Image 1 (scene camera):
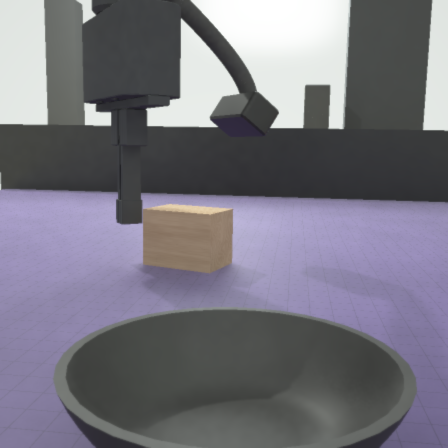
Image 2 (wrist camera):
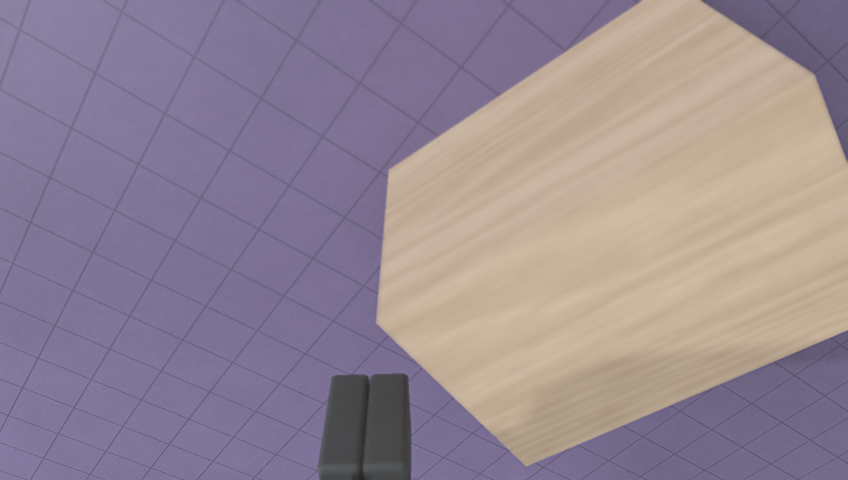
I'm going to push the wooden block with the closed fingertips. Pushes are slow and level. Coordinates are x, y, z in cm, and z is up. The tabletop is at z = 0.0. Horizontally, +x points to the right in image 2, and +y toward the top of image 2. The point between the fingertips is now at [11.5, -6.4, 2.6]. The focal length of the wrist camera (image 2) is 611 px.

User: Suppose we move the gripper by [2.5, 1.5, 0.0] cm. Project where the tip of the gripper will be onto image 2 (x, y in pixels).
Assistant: [527, 341]

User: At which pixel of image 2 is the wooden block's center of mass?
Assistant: [598, 226]

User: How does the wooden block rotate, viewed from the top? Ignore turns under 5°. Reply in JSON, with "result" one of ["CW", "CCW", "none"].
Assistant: {"result": "CCW"}
